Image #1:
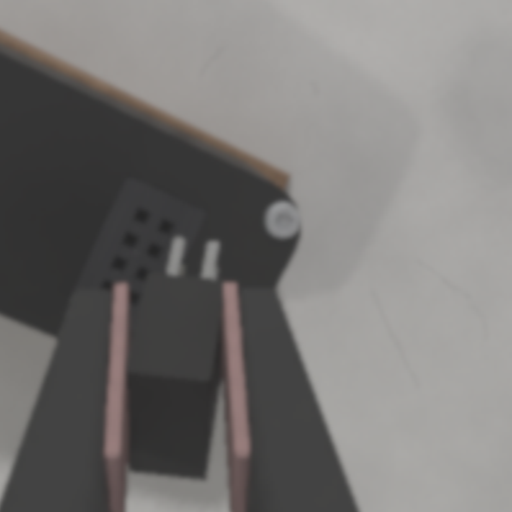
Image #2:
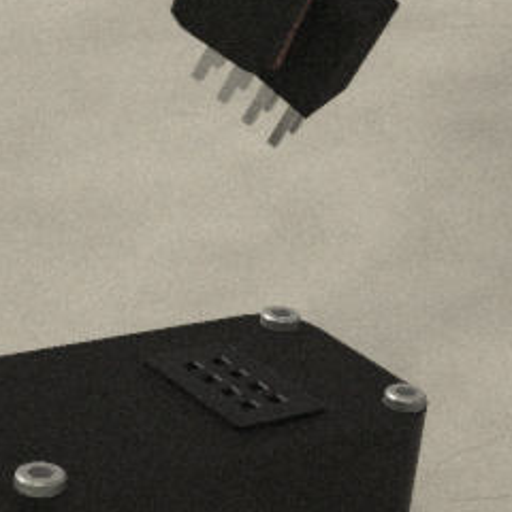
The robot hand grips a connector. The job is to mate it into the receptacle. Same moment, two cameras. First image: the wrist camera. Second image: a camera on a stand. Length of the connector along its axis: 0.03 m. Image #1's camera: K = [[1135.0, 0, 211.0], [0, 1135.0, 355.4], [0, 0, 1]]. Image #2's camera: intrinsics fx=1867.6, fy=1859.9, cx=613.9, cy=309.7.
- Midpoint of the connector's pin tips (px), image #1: (195, 281)
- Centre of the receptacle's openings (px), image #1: (137, 258)
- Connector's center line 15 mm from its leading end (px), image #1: (182, 350)
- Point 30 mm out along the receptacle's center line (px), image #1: (155, 298)
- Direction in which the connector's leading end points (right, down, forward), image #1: [0.12, -0.71, 0.69]
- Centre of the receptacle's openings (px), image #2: (233, 381)
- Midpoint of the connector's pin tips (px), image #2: (244, 103)
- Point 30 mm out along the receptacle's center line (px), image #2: (255, 205)
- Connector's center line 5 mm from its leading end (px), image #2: (257, 82)
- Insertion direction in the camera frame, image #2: [-0.18, 0.92, 0.36]
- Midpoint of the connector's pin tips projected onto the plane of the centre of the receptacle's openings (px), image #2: (214, 361)
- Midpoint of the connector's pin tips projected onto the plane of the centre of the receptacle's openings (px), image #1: (161, 225)

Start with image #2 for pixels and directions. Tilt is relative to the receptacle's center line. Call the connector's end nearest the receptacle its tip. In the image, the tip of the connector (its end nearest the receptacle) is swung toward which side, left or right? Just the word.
left

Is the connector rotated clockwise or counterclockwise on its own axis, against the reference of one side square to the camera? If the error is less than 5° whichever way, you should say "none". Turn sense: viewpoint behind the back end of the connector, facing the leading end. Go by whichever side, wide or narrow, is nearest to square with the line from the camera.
Clockwise

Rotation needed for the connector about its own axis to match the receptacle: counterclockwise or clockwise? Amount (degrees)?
25° clockwise

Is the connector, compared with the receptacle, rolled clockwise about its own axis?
No

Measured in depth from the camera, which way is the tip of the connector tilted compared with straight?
Away from the camera

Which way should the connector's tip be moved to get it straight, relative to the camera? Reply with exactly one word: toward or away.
toward

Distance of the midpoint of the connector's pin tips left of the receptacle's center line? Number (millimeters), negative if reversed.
3

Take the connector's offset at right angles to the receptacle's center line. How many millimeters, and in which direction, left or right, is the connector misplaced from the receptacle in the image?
3 mm, left

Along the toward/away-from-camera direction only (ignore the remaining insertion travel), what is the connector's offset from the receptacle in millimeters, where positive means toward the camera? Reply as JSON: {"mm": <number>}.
{"mm": -7}

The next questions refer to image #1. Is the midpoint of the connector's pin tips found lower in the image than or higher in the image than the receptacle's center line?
Higher

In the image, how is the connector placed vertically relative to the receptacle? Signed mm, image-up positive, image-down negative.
+6 mm

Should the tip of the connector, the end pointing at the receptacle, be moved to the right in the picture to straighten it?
No

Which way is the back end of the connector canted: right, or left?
It's canted left.
